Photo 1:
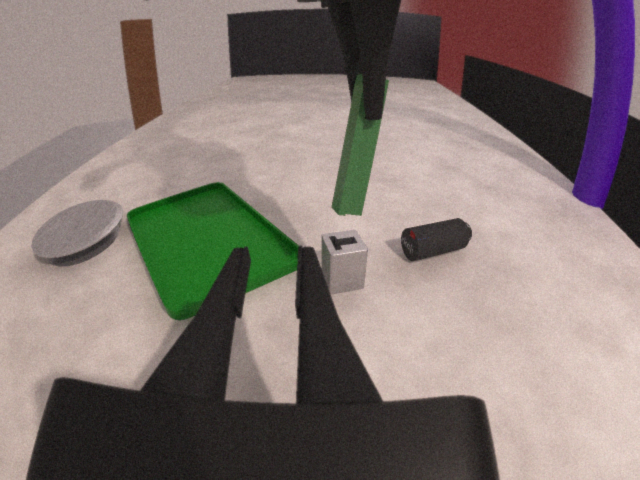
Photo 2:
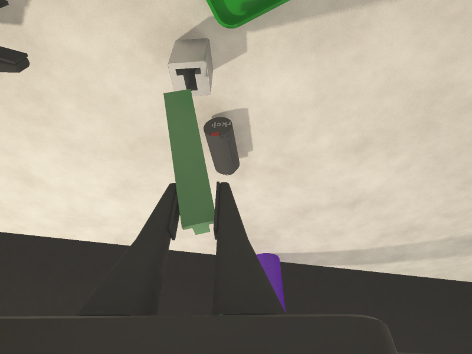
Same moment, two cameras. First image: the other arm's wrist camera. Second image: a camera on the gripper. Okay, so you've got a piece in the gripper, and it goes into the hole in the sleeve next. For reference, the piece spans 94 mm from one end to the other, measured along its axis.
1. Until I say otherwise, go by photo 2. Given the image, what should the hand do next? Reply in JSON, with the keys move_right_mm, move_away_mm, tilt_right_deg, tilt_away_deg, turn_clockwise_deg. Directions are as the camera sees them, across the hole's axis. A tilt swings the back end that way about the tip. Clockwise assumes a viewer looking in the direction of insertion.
{"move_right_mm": 4.3, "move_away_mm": -1.5, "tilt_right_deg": -16, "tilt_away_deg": -9, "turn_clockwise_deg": -2}
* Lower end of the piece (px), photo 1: [347, 212]
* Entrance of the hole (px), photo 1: [344, 241]
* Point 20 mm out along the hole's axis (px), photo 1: [345, 218]
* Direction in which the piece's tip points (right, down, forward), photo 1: [-0.18, 0.93, 0.32]
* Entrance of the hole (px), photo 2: [190, 79]
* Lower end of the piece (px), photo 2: [179, 100]
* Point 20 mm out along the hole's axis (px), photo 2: [187, 94]
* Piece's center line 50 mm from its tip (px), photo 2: [189, 161]
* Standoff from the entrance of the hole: 27.1 mm
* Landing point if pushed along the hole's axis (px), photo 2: [184, 80]
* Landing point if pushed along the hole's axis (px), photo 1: [345, 244]
